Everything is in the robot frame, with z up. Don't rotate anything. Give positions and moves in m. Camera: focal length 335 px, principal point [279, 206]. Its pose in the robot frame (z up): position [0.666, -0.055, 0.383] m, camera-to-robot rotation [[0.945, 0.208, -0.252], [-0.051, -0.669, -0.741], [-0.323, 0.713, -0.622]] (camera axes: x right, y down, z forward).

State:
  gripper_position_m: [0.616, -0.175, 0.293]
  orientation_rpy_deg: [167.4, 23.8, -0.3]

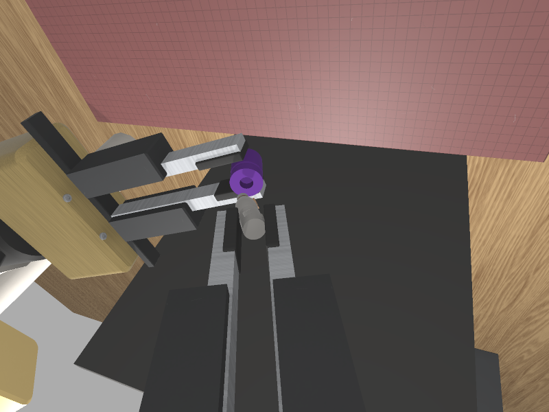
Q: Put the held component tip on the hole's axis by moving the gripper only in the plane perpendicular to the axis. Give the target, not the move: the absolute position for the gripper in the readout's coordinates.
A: [0.618, -0.169, 0.291]

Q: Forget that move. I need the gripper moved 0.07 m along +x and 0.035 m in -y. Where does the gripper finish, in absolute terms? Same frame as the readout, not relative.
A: [0.686, -0.210, 0.293]
